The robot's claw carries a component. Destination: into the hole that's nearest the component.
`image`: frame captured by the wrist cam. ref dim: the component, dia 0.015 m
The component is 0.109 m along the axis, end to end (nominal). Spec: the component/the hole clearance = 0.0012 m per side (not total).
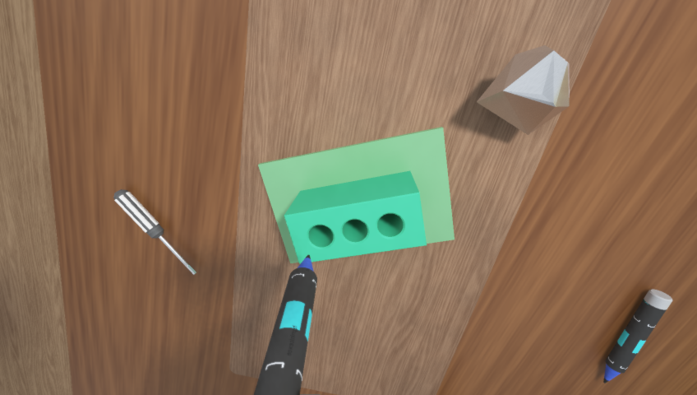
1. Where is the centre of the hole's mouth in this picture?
(320, 237)
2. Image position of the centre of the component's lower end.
(308, 255)
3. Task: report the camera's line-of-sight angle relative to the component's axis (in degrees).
33 degrees
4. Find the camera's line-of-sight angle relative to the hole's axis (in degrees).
30 degrees
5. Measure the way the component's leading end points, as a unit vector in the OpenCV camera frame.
[0.00, -0.36, 0.93]
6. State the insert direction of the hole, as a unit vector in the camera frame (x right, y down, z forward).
[0.07, -0.36, 0.93]
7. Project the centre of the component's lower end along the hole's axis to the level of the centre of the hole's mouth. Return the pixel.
(316, 234)
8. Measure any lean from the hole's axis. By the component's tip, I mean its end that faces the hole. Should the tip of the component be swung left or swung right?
It should be swung right.
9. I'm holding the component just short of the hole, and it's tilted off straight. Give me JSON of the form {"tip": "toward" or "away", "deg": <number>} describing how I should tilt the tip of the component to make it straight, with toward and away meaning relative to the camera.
{"tip": "toward", "deg": 2}
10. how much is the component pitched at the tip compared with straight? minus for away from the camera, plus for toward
-2°
